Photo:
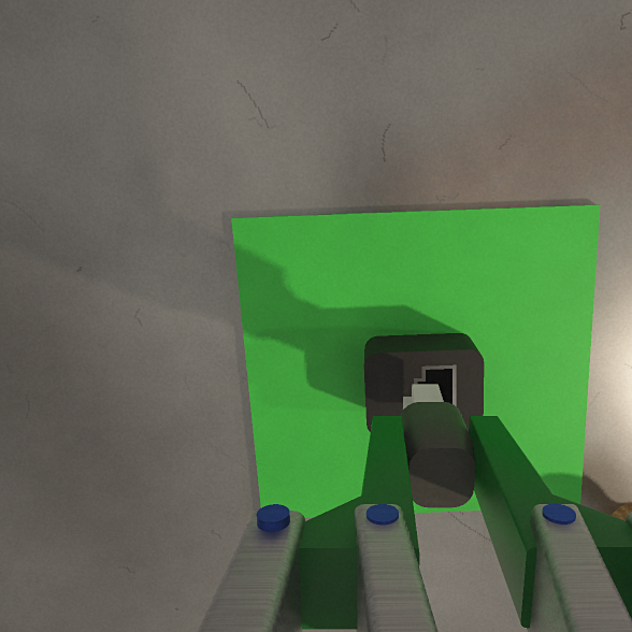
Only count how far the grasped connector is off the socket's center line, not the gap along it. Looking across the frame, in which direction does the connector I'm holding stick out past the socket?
To the left.

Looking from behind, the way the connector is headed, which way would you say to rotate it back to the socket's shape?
Counterclockwise.

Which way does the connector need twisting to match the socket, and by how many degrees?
Counterclockwise, 2°

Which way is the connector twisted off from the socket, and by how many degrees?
Clockwise, 2°
